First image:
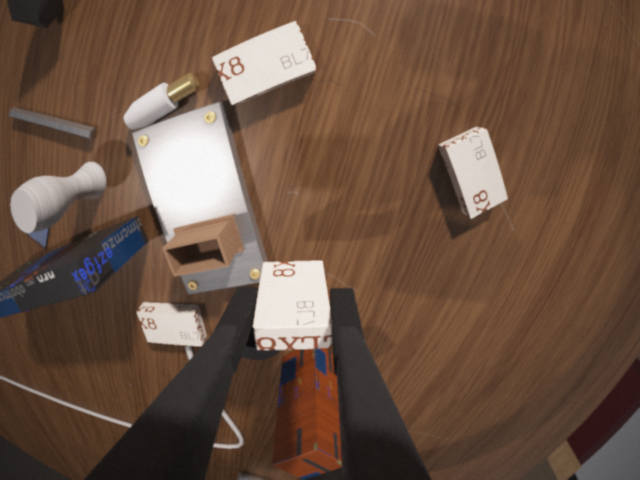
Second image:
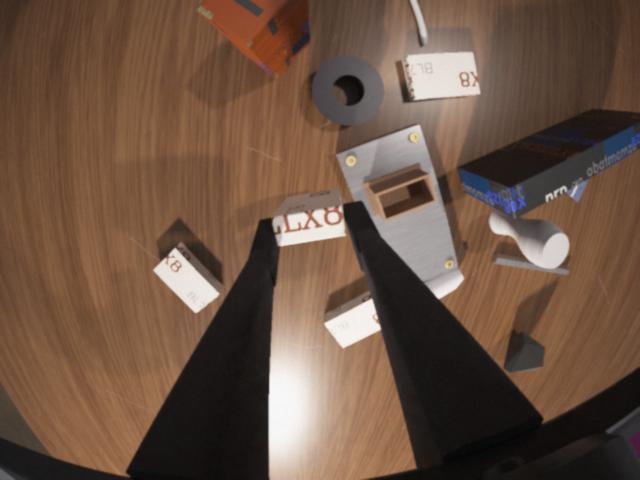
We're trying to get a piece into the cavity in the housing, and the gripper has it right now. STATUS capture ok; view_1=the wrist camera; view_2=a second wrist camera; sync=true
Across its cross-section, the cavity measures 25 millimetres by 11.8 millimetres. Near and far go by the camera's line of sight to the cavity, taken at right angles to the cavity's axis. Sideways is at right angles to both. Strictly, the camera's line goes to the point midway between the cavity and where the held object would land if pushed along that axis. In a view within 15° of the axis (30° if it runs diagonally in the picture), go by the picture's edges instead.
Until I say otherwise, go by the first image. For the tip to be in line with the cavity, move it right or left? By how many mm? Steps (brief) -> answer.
Tip at [293, 271], cavity at [194, 257]
Gap along the axis ≈ 2.6 mm
Pushed straight in, it lands at [293, 268]
Its miss has a component of 96.2 px right
Scale that way ≈ 2.42 px/mm
Offset = 96.2 / 2.42 = 39.8 mm
Answer: 39.8 mm left
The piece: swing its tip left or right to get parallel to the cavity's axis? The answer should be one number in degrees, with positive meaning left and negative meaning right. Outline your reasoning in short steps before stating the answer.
Tip at [293, 271]
30 mm back along its center line: [293, 320]
If it were straight, that would be at [288, 316]
The difference has a component of 6.6 px right
At about 3.05 px/mm, that's 6.6 / 3.05 = 2.2 mm
Its back end leans asin(2.2 / 30) = 4° that way, so its tip points left
Answer: -4
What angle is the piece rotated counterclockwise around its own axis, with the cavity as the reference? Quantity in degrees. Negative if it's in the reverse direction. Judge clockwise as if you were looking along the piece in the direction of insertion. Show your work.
Across its tip, its midline runs from [265, 272] to [320, 271]
Matched to the cavity, that would run from [266, 277] to [320, 266]
So it's rolled about 12° clockwise
Answer: -12
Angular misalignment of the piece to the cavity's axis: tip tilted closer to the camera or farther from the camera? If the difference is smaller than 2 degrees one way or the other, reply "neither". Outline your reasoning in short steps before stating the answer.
If it were straight, the piece would be seen about 29° from end-on
It's seen about 32° from end-on
Its back end leans 32 - 29 = 3° farther from the camera, so its tip points closer to the camera
Answer: closer
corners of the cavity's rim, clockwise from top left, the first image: [165, 249], [216, 238], [225, 264], [175, 273]
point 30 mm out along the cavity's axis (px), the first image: [167, 295]
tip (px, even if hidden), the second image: [315, 203]
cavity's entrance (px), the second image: [407, 198]
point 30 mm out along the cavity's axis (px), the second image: [428, 216]
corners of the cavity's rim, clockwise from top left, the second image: [378, 195], [427, 177], [434, 200], [386, 218]
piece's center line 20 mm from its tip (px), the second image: [312, 213]
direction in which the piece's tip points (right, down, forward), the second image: [0.04, -0.31, 0.95]
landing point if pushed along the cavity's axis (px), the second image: [315, 202]
